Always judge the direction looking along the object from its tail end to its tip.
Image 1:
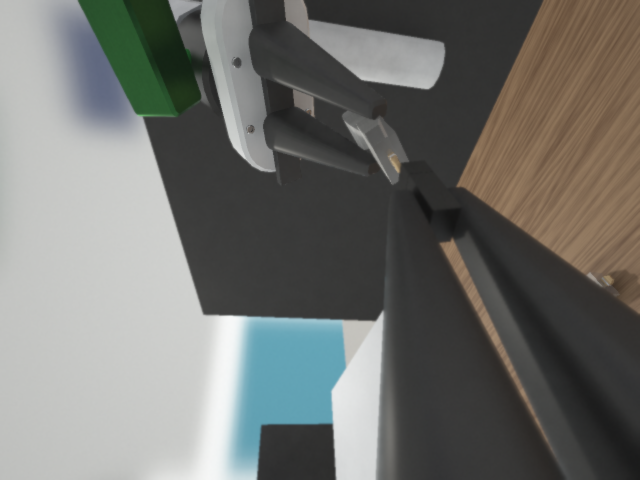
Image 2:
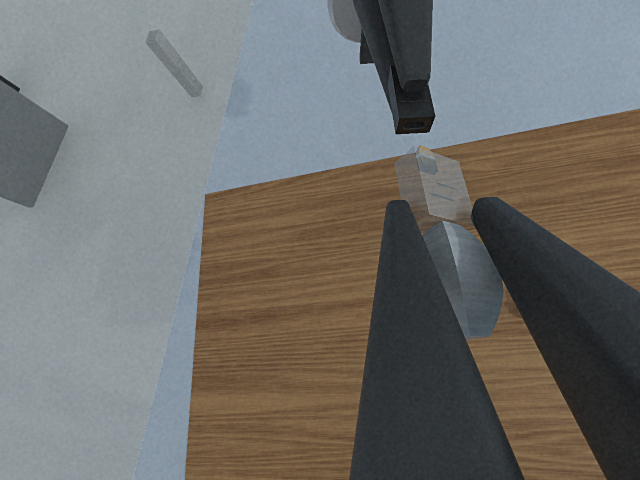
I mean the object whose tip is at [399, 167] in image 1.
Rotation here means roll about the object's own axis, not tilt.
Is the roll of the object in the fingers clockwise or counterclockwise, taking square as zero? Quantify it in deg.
29° clockwise
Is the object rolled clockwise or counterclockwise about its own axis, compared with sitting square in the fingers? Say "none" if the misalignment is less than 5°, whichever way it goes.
clockwise
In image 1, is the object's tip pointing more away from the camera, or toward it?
toward
